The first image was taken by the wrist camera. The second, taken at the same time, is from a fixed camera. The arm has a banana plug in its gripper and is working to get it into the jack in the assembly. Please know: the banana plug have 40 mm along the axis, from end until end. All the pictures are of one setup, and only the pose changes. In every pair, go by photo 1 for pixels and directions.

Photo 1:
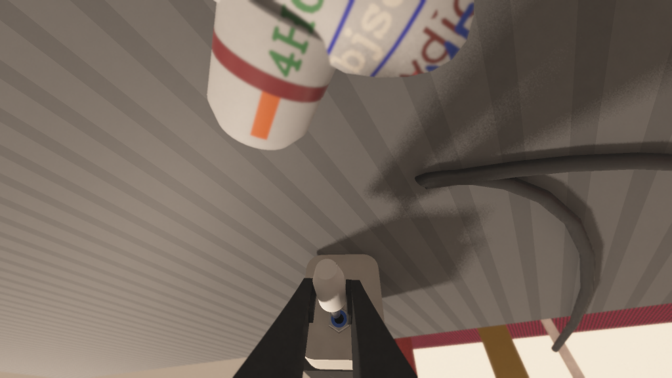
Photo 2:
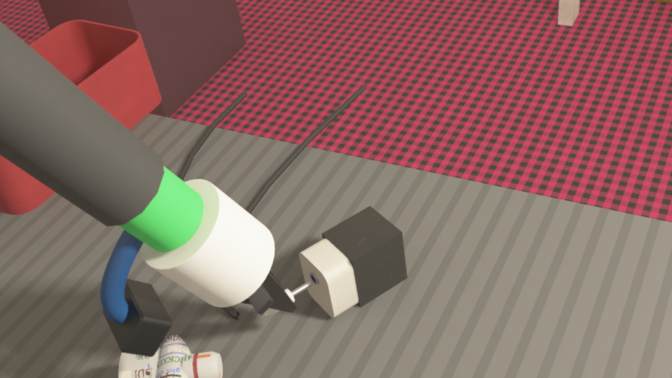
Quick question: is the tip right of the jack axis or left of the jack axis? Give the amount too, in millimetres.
left, 0.8 mm
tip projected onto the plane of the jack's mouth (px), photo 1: [336, 315]
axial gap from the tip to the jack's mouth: 2.3 mm

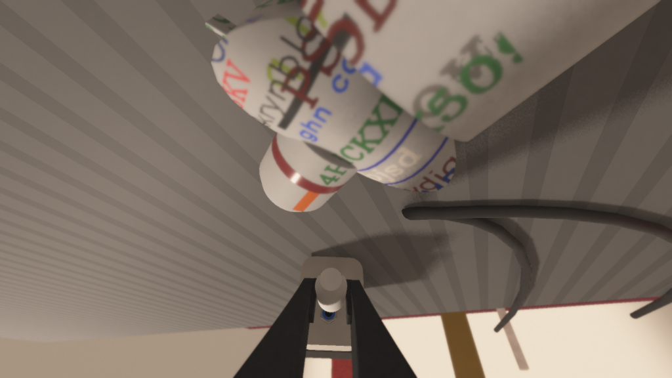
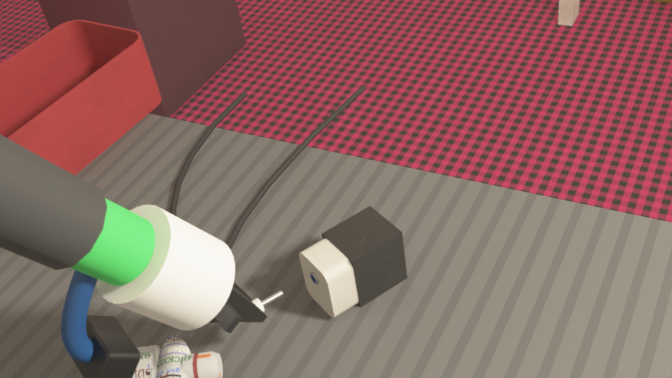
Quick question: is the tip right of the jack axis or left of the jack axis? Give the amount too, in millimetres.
right, 1.3 mm
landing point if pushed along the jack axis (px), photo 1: [331, 318]
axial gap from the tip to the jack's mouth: 24.8 mm

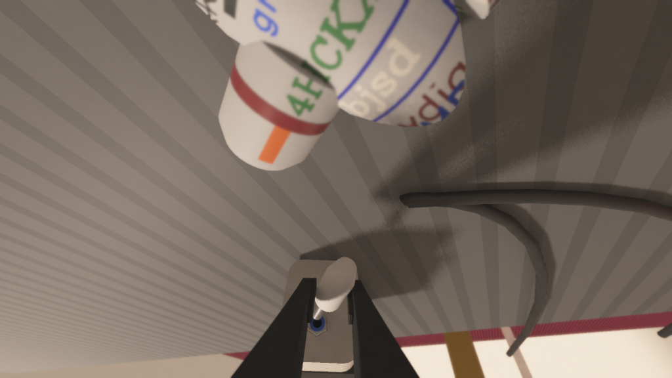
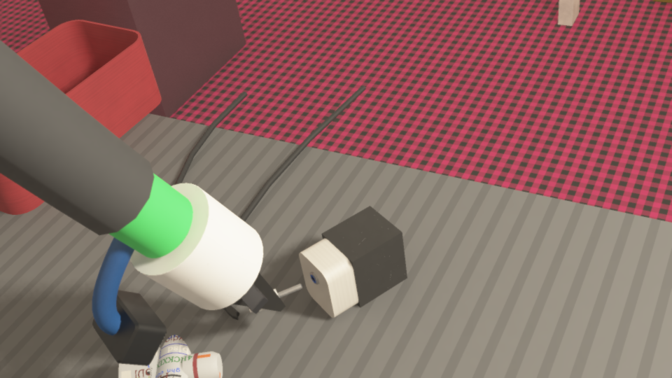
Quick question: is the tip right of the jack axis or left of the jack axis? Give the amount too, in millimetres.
0.0 mm
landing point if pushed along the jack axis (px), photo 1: [317, 322]
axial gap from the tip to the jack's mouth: 9.8 mm

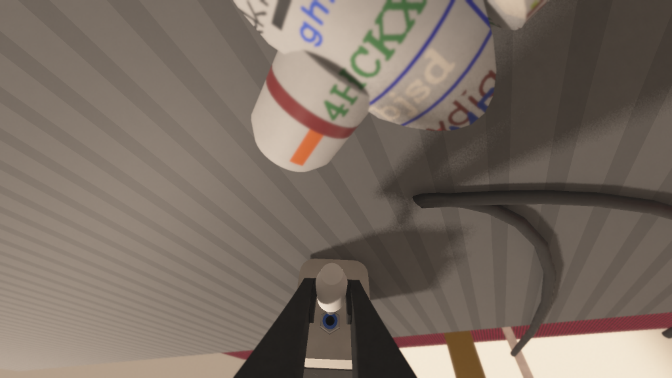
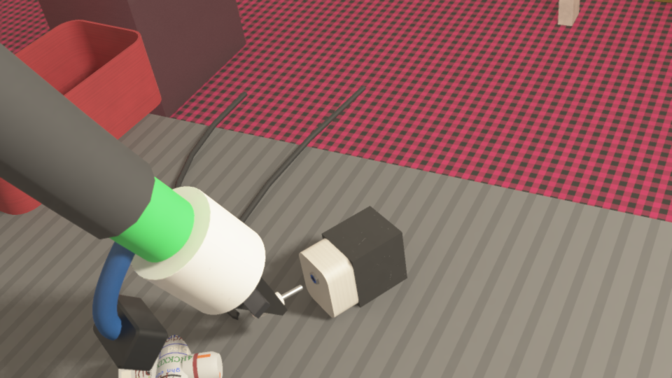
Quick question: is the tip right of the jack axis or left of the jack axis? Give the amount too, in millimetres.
right, 0.2 mm
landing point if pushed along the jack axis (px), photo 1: [330, 317]
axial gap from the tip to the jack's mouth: 9.9 mm
